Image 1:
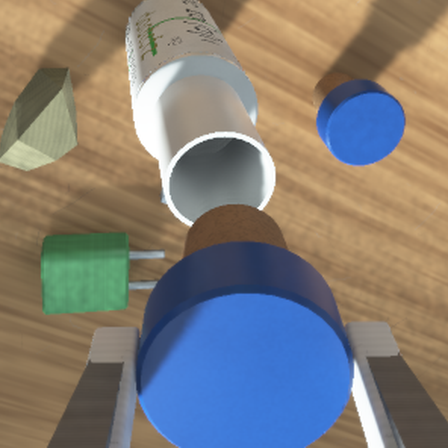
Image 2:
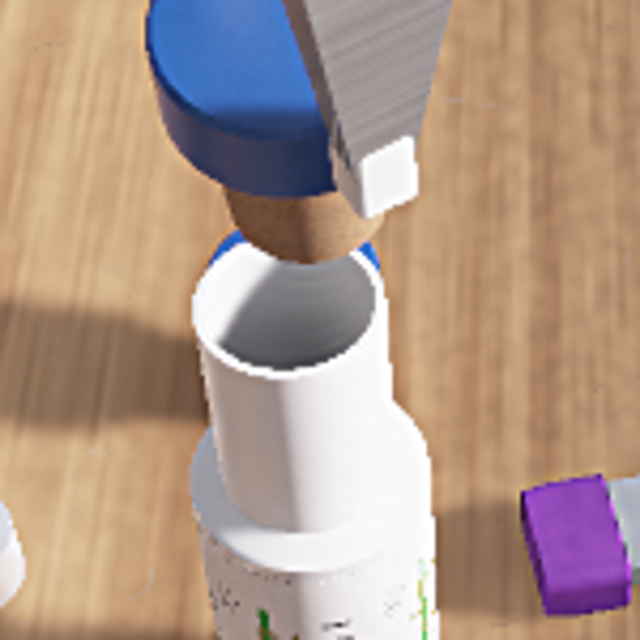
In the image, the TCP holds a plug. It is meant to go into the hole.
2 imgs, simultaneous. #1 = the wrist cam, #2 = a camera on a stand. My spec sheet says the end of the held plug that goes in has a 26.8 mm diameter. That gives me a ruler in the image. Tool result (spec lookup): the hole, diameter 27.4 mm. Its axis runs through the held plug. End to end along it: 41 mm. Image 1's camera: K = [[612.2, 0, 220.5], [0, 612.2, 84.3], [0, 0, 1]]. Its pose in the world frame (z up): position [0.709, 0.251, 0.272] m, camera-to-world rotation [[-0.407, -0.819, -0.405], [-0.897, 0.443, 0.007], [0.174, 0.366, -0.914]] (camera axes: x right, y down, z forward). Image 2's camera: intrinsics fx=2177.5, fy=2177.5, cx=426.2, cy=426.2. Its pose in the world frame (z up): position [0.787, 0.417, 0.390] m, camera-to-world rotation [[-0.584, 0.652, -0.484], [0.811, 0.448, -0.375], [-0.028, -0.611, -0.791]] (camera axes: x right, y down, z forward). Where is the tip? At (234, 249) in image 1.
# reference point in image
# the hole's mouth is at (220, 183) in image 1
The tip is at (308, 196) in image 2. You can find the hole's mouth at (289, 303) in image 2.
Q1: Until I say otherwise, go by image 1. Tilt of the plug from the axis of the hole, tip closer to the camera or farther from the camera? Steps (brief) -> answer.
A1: If it were straight, the plug would be seen about 38° from end-on
It's seen about 32° from end-on
Its back end leans 38 - 32 = 6° closer to the camera, so its tip points farther from the camera
Final answer: Farther

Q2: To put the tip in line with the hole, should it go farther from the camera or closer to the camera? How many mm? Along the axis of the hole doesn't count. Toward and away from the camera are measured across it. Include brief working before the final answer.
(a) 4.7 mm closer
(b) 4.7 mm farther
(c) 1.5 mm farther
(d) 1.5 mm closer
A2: Image 1: tip at (234, 249), hole at (220, 183)
Image 2: tip at (308, 196), hole at (289, 303)
Let g be the gap along the axis, d the offset away from image 1's camera, and s the offset to the right in image 1
s ≈ -1.8 mm
In image 1 it looks 15.6 mm out along the axis: 0.53 g + 0.84 d + 0.01 s = 15.6
In image 2 it looks 4.8 mm across the axis (right is positive): 0.79 d - 0.62 s = 4.8
Solving: g = 22.1 mm, d = 4.7 mm
Final answer: a

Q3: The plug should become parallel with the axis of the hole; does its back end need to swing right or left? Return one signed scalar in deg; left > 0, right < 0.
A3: -7

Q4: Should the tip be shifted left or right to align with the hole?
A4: Right
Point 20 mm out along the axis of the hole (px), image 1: (235, 226)
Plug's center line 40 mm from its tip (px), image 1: (245, 376)
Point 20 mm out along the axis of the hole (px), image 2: (278, 214)
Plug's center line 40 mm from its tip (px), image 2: (286, 26)
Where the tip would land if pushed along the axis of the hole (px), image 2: (318, 292)
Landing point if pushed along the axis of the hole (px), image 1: (218, 199)

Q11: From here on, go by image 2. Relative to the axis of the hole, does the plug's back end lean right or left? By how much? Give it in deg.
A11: Left, 1°

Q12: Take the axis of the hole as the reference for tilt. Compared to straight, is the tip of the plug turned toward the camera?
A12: No
